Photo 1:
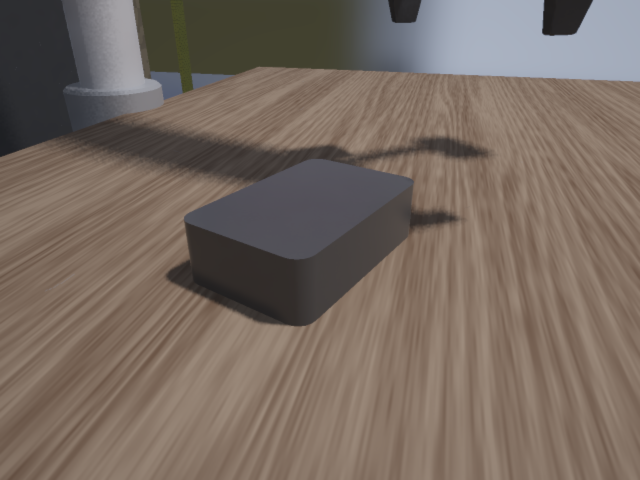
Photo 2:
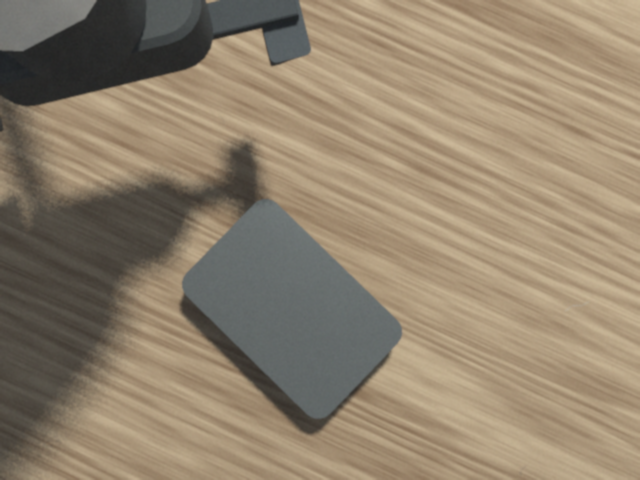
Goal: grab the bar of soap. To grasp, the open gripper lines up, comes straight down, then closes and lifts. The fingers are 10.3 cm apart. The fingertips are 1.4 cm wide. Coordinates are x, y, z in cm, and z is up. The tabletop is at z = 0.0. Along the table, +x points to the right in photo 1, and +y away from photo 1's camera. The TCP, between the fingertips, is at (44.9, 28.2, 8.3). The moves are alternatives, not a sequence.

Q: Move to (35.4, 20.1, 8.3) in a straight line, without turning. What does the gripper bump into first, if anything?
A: Nothing

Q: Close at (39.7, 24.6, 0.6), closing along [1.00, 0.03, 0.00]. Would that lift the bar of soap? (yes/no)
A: no

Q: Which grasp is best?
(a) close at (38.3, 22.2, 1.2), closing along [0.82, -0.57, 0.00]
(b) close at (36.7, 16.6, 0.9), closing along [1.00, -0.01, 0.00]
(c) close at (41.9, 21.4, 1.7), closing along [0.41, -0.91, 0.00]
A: (a)

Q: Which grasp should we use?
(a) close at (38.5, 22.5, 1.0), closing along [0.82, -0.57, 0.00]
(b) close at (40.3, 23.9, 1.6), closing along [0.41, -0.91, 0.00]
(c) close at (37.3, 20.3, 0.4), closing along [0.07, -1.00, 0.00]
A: (a)

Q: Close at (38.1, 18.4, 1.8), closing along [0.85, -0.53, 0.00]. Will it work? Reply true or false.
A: true

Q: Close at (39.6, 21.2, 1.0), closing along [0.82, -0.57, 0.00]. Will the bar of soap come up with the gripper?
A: Yes.

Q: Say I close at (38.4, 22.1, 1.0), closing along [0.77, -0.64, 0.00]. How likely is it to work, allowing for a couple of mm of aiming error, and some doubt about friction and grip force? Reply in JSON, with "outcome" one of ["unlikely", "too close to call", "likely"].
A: {"outcome": "likely"}

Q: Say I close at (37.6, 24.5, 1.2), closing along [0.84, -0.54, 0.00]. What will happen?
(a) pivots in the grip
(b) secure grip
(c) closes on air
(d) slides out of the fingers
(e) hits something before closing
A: b
